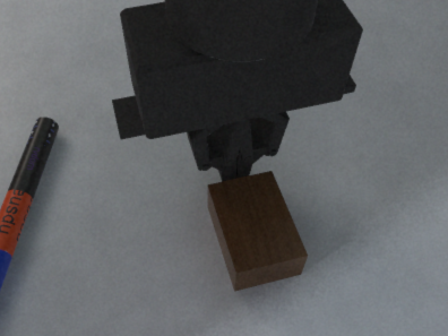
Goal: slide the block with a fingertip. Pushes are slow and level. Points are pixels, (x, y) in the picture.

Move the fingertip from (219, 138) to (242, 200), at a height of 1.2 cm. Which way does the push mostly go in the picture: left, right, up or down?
down

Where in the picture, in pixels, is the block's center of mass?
(253, 229)

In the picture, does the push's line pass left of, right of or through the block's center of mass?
Through it

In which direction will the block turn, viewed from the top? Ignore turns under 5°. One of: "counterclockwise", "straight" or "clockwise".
straight
